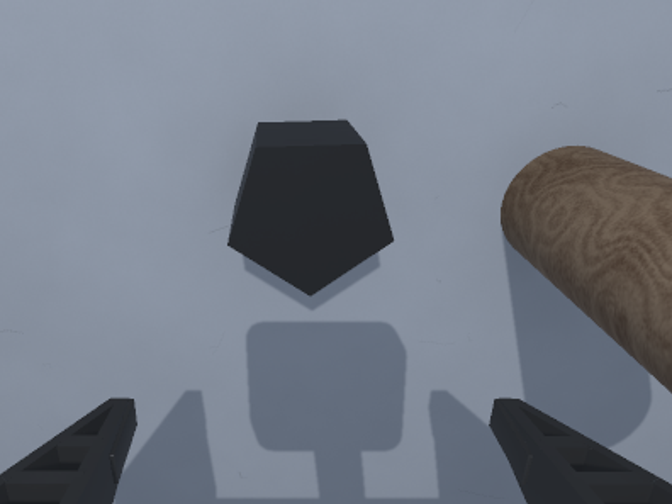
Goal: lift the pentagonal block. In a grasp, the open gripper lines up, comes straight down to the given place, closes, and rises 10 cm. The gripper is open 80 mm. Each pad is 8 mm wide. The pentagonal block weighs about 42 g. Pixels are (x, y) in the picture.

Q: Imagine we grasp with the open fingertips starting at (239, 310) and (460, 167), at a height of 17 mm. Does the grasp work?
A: Yes
